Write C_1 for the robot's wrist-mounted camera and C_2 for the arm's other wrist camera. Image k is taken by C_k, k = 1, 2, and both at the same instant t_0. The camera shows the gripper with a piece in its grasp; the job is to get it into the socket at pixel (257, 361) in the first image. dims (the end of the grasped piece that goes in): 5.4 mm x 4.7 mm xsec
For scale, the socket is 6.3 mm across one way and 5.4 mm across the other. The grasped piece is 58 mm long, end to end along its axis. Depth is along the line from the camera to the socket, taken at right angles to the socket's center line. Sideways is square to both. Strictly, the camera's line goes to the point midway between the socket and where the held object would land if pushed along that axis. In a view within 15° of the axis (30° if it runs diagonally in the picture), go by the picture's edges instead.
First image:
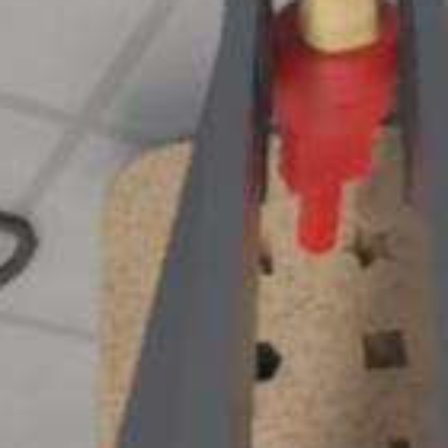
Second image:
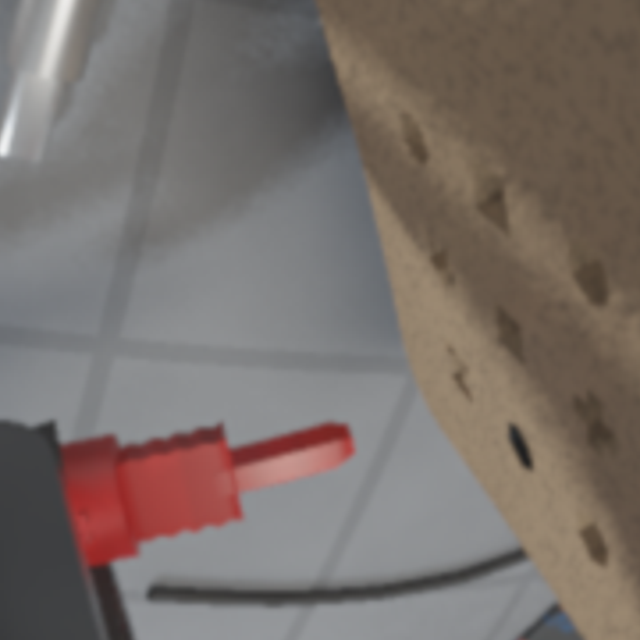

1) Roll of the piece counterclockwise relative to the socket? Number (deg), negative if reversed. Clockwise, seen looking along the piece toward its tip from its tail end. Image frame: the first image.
17
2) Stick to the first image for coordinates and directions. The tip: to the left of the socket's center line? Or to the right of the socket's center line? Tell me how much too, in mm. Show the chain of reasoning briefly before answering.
Tip at (316,245), socket at (257,361)
Gap along the axis ≈ 16.9 mm
Pushed straight in, it lands at (317,324)
Its miss has a component of 62.0 px right
Scale that way ≈ 8.0 px/mm
Offset = 62.0 / 8.0 = 7.8 mm
=> right, 7.8 mm
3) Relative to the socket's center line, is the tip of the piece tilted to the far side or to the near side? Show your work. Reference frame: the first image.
If it were straight, the piece would be seen about 35° from end-on
It's seen about 42° from end-on
Its tail end leans 42 - 35 = 7° to the far side, so its tip points to the near side
=> near side
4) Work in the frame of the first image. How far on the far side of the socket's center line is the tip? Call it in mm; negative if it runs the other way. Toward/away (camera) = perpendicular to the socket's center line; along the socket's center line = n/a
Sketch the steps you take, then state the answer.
The first image: tip at (316,245), socket at (257,361)
The second image: tip at (351,439), socket at (520,447)
Let g be the gap along the axis, d the offset away from the first image's camera, and s the offset to the right in the first image
s ≈ 7.8 mm
In the first image it looks 12.5 mm out along the axis: 0.51 g + 0.86 d - 0.04 s = 12.5
In the second image it looks 15.2 mm out along the axis: 0.96 g + 0.18 d - 0.23 s = 15.2
Solving: g = 16.8 mm, d = 5.0 mm
=> 5.0
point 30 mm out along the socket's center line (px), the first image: (246,215)
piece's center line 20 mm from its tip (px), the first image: (328,121)
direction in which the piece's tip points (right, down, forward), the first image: [-0.06, 0.81, 0.59]
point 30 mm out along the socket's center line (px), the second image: (258,566)
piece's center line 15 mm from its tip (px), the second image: (208,477)
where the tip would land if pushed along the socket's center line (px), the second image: (495,369)
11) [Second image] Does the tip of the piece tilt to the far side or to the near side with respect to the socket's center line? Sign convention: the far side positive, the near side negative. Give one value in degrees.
-1
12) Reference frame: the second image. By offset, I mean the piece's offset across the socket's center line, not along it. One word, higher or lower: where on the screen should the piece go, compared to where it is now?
lower
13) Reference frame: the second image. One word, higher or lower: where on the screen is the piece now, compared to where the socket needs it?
higher
